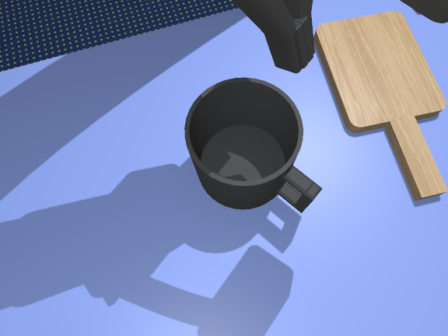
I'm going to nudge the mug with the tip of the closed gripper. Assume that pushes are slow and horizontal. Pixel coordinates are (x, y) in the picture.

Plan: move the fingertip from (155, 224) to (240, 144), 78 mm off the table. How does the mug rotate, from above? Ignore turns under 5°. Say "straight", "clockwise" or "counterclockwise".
straight
